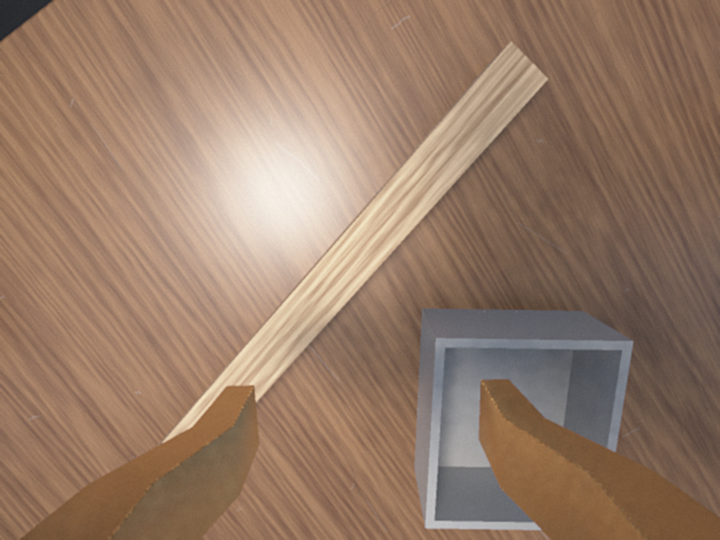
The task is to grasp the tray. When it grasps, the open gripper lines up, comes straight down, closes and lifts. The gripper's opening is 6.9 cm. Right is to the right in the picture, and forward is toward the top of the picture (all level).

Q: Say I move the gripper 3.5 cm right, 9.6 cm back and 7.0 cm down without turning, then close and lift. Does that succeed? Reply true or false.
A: false

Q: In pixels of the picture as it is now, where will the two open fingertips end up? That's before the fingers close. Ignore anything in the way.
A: (366, 510) and (500, 507)

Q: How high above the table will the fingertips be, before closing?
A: 2.0 cm

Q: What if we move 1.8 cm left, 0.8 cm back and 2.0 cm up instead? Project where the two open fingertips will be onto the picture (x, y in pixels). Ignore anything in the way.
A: (172, 482) and (430, 476)
